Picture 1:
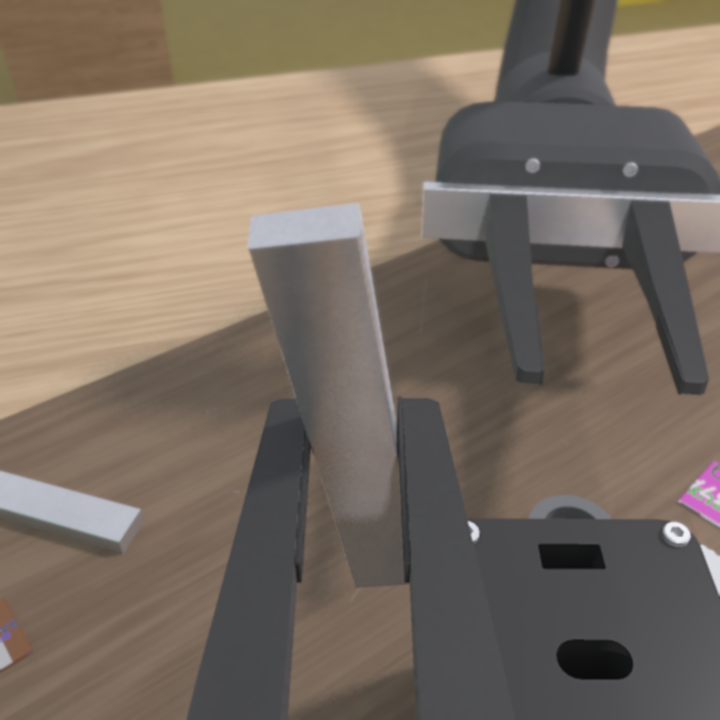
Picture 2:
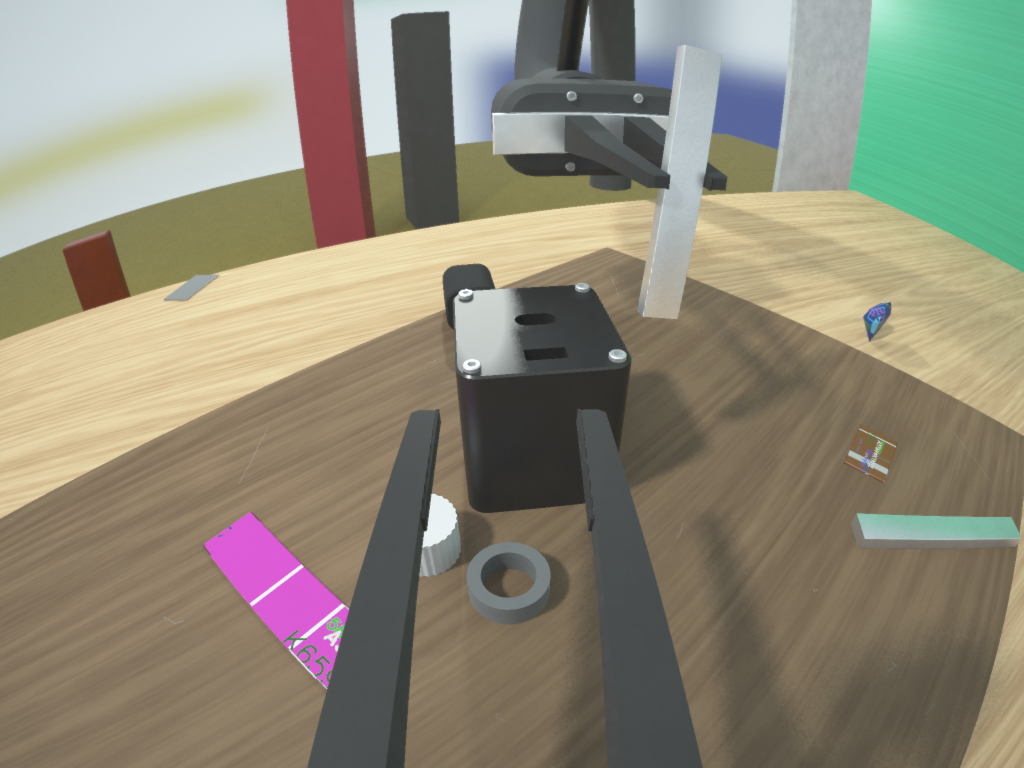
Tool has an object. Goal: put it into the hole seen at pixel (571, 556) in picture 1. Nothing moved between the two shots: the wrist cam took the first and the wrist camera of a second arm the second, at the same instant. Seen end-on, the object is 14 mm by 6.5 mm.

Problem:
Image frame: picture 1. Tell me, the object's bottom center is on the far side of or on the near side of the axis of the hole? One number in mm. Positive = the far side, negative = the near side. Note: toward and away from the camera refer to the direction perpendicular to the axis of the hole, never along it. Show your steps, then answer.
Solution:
Picture 1: bottom at [387, 571], hole at [571, 556]
Picture 2: bottom at [657, 314], hole at [545, 353]
Let g be the gap along the axis, d the offset away from picture 1's camera, and s the offset to the right in picture 1
s ≈ -38.8 mm
In picture 1 it looks -15.6 mm out along the axis: 0.61 g + 0.78 d + 0.13 s = -15.6
In picture 2 it looks 15.1 mm out along the axis: 0.85 g - 0.53 d + 0.04 s = 15.1
Solving: g = 7.5 mm, d = -19.4 mm
=> -19.4
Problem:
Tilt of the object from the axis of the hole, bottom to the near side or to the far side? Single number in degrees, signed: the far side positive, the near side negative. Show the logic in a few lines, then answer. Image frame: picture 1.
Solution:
Bottom at [387, 571]
50 mm back along its center line: [354, 435]
If it were straight, that would be at [392, 404]
The difference has a component of 34.1 px to the near side
At about 4.33 px/mm, that's 34.1 / 4.33 = 7.9 mm
Its top leans asin(7.9 / 50) = 9° that way, so its bottom points to the far side
=> 9
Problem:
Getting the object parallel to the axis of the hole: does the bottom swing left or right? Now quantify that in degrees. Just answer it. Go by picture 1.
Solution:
5 degrees left
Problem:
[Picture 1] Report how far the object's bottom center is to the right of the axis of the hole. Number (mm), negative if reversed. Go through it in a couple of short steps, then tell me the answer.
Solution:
Bottom at [387, 571], hole at [571, 556]
Gap along the axis ≈ 7.5 mm
Pushed straight in, it lands at [386, 591]
Its miss has a component of 176.9 px left
Scale that way ≈ 4.55 px/mm
Offset = 176.9 / 4.55 = 38.9 mm
=> -38.9
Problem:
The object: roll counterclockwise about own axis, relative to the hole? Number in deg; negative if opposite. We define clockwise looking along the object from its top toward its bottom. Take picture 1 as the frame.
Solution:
0
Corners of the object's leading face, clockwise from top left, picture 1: [354, 559], [418, 555], [420, 583], [354, 588]
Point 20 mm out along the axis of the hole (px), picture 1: [587, 500]
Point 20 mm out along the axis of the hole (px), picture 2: [546, 300]
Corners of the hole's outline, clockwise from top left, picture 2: [523, 349], [564, 347], [568, 357], [526, 360]
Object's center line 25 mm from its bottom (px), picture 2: [670, 247]
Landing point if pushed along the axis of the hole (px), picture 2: [655, 332]
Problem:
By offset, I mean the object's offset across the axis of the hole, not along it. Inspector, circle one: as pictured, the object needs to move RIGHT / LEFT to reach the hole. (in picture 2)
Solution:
Left
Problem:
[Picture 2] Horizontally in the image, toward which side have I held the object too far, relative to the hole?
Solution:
The right.
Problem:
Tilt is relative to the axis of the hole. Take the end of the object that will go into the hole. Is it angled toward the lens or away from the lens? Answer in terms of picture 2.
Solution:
Toward the lens
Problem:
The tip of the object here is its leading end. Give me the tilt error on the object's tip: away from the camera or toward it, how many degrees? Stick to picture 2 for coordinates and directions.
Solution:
Toward the camera, 9°
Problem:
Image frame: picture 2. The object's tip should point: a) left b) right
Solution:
b
